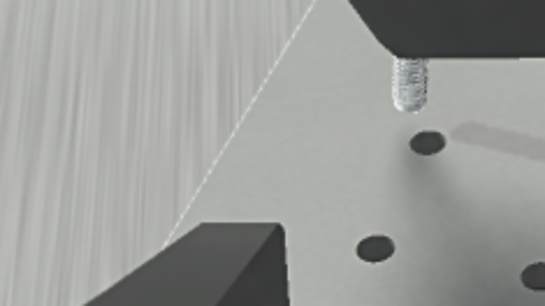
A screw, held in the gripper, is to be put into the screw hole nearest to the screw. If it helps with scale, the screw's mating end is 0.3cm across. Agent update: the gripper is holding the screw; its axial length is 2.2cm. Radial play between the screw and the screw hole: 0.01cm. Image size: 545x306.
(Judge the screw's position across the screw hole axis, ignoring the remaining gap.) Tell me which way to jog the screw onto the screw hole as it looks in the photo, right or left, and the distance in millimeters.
Right, 1.1 millimeters
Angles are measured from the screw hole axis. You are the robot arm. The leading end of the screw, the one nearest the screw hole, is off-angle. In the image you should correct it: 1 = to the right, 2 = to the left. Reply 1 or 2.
1
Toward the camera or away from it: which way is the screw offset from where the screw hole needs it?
Away
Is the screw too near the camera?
No
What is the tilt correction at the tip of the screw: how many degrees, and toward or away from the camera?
10° toward the camera
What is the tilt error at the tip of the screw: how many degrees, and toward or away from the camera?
10° away from the camera
